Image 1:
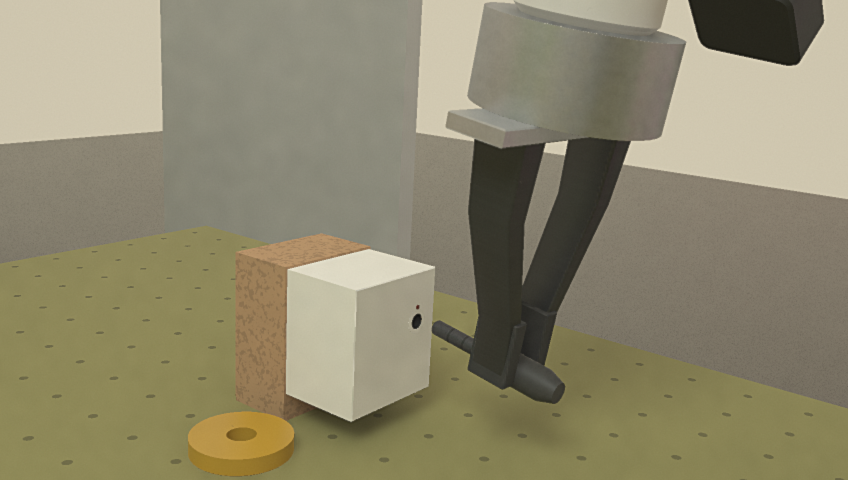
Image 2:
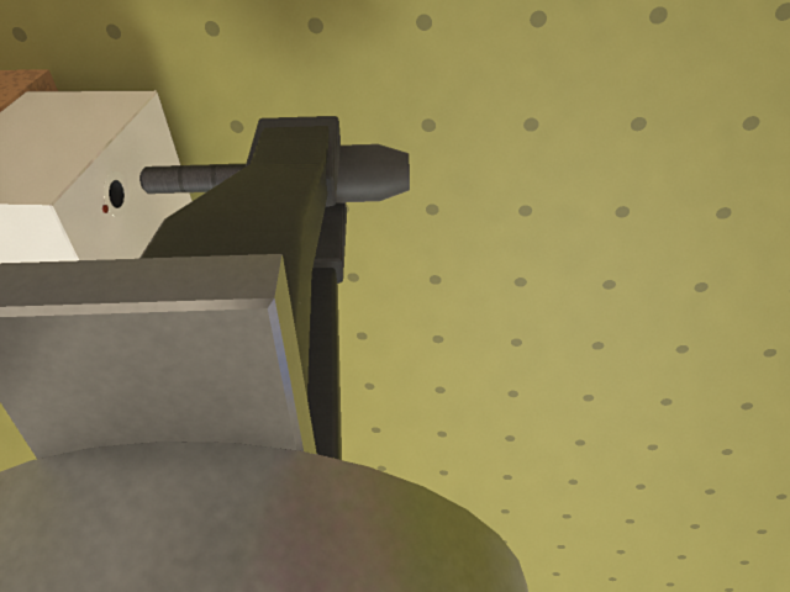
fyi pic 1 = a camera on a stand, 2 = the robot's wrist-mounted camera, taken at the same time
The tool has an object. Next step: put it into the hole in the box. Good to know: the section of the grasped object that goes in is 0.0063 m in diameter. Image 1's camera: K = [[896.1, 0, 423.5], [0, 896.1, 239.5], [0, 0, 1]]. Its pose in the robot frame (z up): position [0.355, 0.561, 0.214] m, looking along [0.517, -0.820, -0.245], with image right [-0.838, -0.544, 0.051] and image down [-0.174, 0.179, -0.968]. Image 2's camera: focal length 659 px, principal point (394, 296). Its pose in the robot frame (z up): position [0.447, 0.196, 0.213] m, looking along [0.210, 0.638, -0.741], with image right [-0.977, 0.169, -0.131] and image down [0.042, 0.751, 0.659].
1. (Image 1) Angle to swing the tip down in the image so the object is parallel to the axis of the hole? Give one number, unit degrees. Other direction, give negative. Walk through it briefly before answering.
Tip at (435, 326)
50 mm back along its center line: (533, 379)
If it were straight, that would be at (539, 359)
The difference has a component of 21.1 px down in the image
At about 2.67 px/mm, that's 21.1 / 2.67 = 7.9 mm
Its tail end leans asin(7.9 / 50) = 9° that way, so its tip points up in the image
=> 9
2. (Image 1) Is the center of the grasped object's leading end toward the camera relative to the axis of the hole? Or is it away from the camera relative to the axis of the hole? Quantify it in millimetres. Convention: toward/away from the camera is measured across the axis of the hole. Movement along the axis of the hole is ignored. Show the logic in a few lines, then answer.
Image 1: tip at (435, 326), hole at (416, 321)
Image 2: tip at (143, 180), hole at (116, 194)
Let g be the gap along the axis, d the offset away from image 1's camera, and s the offset downward in image 1
s ≈ -0.3 mm
In image 1 it looks 7.9 mm out along the axis: 0.81 g + 0.59 d = 7.9
In image 2 it looks -3.2 mm across the axis (down is positive): -0.99 d - 0.15 s = -3.2
Solving: g = 7.4 mm, d = 3.3 mm
=> Away, 3.3 mm
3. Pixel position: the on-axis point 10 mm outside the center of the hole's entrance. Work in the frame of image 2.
(156, 194)
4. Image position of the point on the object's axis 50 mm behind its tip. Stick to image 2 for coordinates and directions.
(359, 173)
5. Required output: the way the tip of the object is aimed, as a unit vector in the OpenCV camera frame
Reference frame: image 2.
[-1.00, 0.03, 0.00]
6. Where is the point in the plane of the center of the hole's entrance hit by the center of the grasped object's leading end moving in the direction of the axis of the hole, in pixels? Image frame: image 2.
(114, 180)
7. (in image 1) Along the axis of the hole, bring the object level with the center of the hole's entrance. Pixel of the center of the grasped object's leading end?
(421, 322)
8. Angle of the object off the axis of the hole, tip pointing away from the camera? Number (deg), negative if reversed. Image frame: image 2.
-9
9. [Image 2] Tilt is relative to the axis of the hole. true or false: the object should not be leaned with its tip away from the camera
false
